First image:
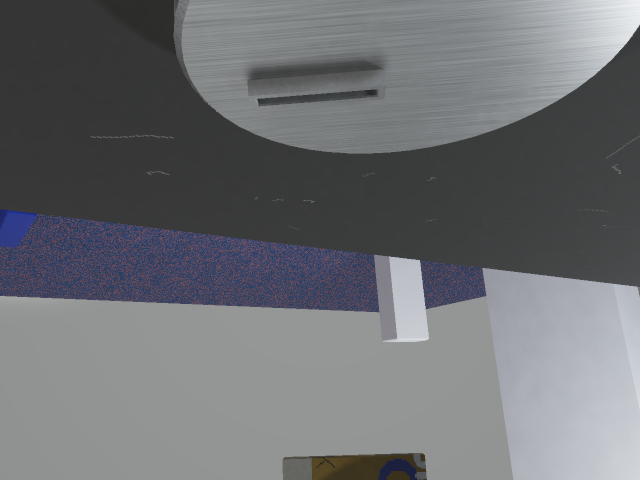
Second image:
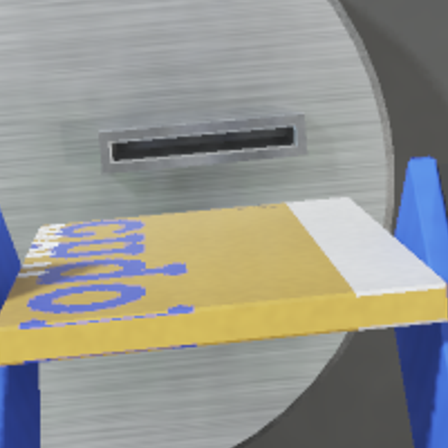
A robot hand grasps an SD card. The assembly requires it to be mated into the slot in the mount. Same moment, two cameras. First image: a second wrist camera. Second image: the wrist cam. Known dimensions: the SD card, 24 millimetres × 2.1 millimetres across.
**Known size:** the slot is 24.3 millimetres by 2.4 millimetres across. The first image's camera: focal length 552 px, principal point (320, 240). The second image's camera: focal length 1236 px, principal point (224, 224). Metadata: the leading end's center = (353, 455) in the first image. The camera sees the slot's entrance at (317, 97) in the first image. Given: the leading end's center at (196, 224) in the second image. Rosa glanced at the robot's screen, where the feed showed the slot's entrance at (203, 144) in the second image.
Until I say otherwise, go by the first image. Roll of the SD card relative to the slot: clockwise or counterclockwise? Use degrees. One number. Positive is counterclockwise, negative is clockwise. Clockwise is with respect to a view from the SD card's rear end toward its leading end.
0
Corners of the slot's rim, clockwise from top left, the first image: (256, 99), (377, 89), (377, 96), (258, 105)
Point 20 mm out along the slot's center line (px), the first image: (324, 190)
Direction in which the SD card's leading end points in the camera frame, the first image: [-0.03, -0.96, 0.27]
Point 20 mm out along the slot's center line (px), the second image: (206, 161)
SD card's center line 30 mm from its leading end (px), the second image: (221, 316)
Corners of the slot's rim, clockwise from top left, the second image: (110, 143), (293, 126), (295, 144), (112, 161)
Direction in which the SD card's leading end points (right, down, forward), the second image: [-0.07, -0.17, 0.98]
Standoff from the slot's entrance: 68.1 mm
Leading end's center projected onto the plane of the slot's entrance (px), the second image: (189, 139)
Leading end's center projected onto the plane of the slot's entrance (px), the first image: (326, 99)

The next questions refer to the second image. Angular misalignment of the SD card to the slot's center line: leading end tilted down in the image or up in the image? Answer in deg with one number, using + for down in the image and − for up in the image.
0
